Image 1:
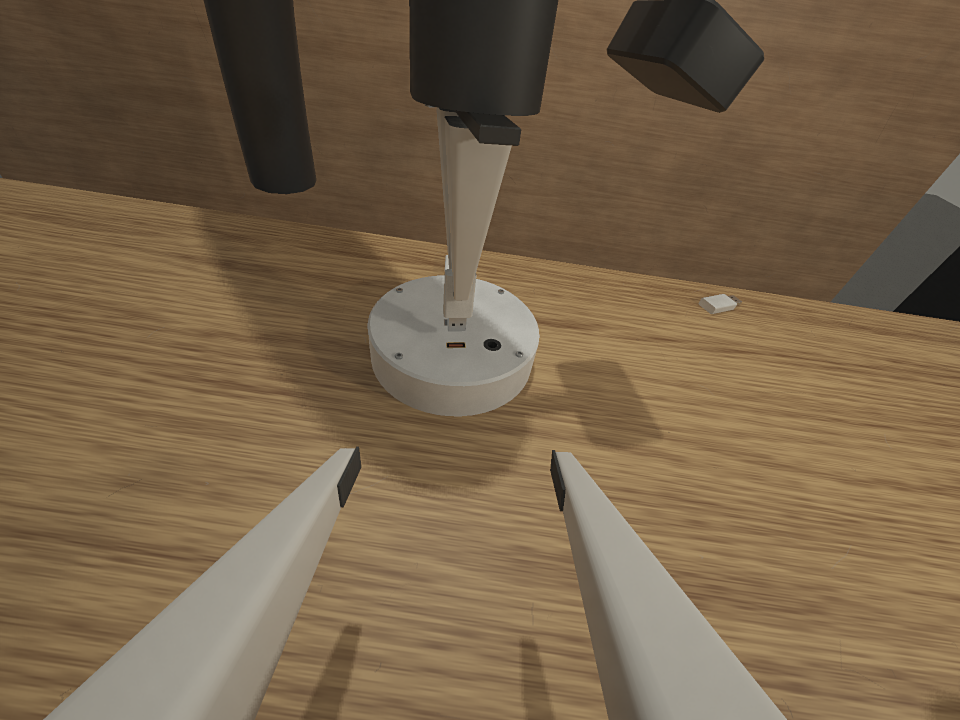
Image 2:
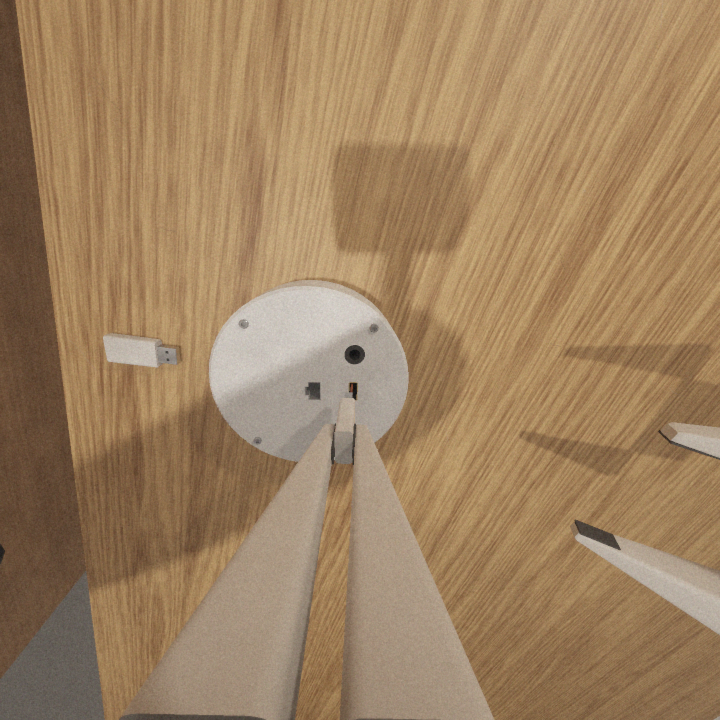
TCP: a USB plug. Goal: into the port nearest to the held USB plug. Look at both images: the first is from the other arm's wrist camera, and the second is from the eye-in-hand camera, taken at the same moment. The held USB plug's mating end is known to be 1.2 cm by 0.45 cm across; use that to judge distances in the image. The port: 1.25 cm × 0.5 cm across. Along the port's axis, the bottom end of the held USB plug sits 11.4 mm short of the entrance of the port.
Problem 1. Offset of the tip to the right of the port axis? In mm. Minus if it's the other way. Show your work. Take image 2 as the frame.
Tip at (348, 400), port at (353, 391)
Gap along the axis ≈ 11.4 mm
Pushed straight in, it lands at (348, 391)
Its miss has a component of 4.7 px to the left
Scale that way ≈ 1.55 px/mm
Offset = 4.7 / 1.55 = 3.0 mm
Answer: -3.0
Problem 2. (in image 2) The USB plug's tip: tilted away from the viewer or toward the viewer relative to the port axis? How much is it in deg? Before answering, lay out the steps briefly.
Tip at (348, 400)
30 mm back along its center line: (345, 431)
If it were straight, that would be at (350, 431)
The difference has a component of 0.4 px toward the viewer
At about 1.62 px/mm, that's 0.4 / 1.62 = 0.2 mm
Its tail end leans asin(0.2 / 30) = 0° that way
Answer: 0 deg
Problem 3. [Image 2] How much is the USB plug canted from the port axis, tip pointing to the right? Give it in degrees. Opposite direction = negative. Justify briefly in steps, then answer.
Tip at (348, 400)
30 mm back along its center line: (345, 431)
If it were straight, that would be at (350, 431)
The difference has a component of 4.7 px to the left
At about 1.97 px/mm, that's 4.7 / 1.97 = 2.4 mm
Its tail end leans asin(2.4 / 30) = 5° that way, so its tip points to the right
Answer: 5
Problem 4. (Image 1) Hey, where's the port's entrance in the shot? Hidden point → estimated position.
(456, 345)
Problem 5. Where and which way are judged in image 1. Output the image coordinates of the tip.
(456, 329)
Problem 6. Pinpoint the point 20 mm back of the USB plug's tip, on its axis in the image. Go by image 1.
(458, 304)
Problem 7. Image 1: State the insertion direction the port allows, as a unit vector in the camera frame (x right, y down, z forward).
[-0.11, 0.71, 0.69]
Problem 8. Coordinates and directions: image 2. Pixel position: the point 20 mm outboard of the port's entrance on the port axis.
(354, 408)
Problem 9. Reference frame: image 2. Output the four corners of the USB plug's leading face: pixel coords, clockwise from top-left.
(344, 392), (352, 392), (352, 409), (345, 409)
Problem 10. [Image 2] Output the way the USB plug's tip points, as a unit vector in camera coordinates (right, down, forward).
[0.01, -0.39, 0.92]
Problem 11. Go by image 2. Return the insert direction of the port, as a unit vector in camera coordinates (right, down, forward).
[-0.07, -0.39, 0.92]
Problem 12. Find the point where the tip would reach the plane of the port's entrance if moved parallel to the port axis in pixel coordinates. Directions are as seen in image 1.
(455, 342)
